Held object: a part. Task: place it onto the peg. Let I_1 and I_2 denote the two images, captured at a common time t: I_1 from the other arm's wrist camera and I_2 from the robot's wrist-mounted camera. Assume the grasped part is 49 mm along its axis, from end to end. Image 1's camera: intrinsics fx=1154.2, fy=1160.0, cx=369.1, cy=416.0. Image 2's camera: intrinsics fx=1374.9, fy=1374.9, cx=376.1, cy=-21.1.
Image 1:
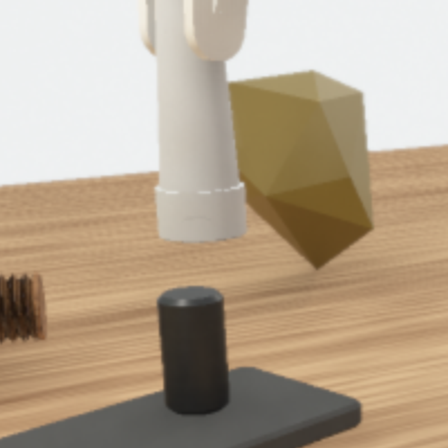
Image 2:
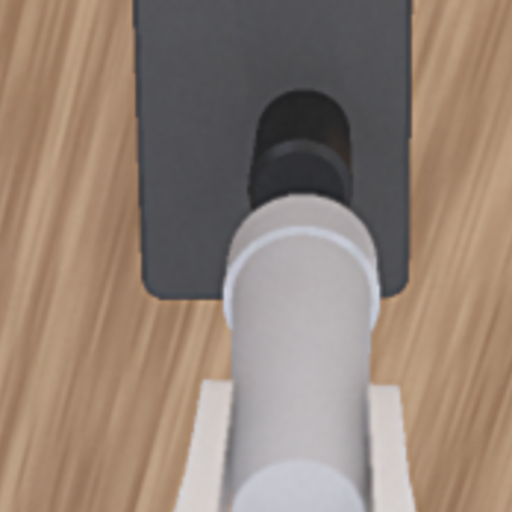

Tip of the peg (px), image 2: (300, 193)
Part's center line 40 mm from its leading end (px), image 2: (298, 458)
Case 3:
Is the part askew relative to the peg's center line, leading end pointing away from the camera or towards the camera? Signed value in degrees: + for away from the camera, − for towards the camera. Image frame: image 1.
-1
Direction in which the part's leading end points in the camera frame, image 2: [-0.04, -0.22, 0.98]
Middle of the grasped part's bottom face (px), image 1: (203, 234)
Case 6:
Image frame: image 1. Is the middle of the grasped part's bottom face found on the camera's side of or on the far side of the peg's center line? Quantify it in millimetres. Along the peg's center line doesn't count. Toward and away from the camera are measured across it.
Far side, 3.1 mm
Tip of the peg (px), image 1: (189, 292)
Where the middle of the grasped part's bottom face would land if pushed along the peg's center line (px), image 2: (304, 228)
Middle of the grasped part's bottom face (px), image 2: (302, 263)
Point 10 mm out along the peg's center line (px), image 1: (186, 240)
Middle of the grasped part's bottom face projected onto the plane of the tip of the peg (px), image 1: (206, 288)
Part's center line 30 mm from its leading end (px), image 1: (191, 71)
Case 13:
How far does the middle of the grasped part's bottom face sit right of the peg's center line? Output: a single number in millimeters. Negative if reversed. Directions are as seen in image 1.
+3.3
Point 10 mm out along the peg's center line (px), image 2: (298, 225)
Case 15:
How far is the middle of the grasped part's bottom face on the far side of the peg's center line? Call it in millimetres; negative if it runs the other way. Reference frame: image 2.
+4.5
